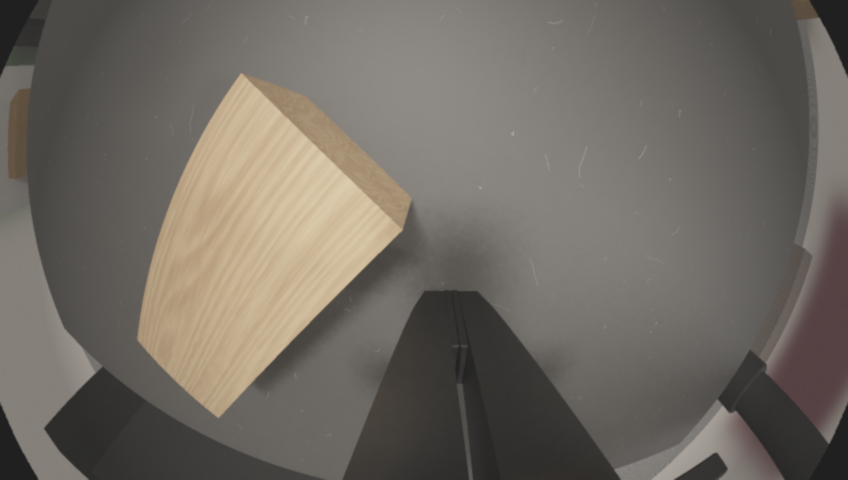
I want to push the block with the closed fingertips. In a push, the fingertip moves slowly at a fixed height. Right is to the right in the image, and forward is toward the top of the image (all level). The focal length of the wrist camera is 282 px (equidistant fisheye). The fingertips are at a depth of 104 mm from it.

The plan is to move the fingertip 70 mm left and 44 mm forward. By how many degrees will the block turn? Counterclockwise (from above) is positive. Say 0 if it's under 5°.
39
